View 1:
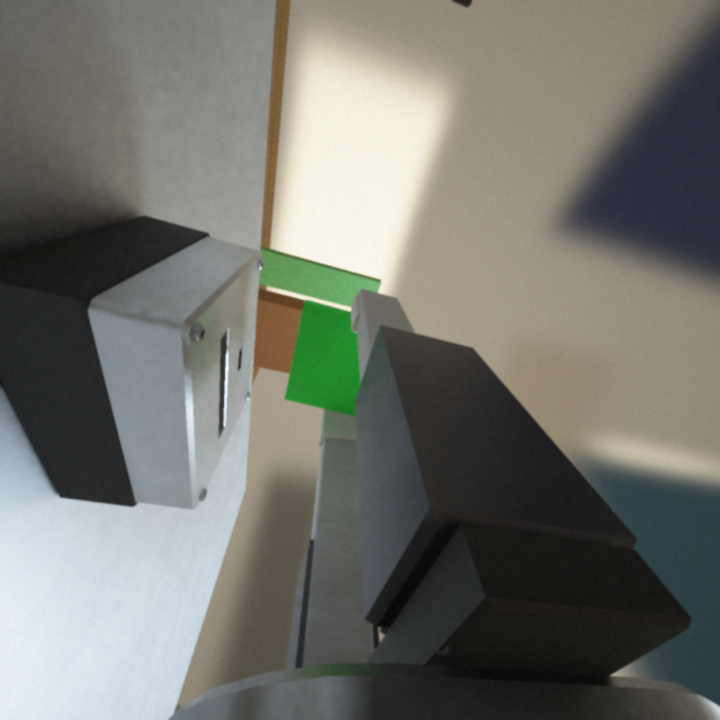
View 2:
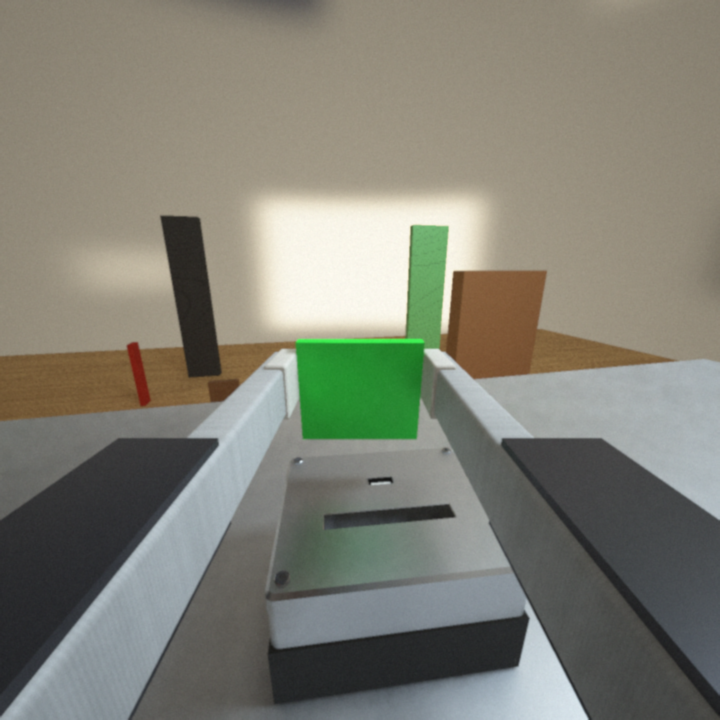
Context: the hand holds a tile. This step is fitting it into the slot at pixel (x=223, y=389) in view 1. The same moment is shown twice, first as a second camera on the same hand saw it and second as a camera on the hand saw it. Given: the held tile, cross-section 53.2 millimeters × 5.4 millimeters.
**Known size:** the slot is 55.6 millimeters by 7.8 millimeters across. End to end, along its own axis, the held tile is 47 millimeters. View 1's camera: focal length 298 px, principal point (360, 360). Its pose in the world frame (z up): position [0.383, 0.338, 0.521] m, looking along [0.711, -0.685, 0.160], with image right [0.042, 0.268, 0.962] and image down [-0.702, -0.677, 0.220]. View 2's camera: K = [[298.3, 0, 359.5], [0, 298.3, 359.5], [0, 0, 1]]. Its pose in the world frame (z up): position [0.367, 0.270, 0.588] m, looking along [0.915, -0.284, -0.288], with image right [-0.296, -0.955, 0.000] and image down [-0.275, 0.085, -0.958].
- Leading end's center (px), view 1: (294, 352)
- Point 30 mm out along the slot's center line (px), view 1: (293, 403)
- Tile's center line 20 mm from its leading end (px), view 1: (334, 362)
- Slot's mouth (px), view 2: (389, 515)
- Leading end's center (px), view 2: (359, 436)
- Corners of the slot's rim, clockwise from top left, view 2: (324, 514), (448, 503), (456, 516), (324, 529)
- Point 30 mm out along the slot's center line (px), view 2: (391, 454)
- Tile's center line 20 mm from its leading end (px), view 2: (359, 398)
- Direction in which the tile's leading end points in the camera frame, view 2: [0.00, 0.94, 0.34]
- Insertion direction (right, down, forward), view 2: [0.00, 0.96, 0.29]
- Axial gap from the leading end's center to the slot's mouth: 24.7 mm
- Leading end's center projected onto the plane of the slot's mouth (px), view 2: (359, 480)
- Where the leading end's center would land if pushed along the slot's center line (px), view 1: (242, 340)
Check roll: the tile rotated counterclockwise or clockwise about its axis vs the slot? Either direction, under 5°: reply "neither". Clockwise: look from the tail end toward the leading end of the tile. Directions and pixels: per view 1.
Clockwise
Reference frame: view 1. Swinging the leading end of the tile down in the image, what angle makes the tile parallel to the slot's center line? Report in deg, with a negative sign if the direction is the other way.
2
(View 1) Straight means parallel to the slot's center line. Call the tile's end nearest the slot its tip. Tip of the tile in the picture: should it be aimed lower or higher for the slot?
lower
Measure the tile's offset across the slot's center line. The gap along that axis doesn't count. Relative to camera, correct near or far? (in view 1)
Near
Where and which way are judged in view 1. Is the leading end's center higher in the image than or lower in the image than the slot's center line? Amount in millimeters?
22.8 mm higher
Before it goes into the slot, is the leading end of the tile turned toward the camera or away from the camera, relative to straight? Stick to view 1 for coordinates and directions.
away
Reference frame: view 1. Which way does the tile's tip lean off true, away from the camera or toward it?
Away
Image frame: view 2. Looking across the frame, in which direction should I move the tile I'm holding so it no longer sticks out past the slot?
To the right.
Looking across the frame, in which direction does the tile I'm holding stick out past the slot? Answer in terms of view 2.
To the left.
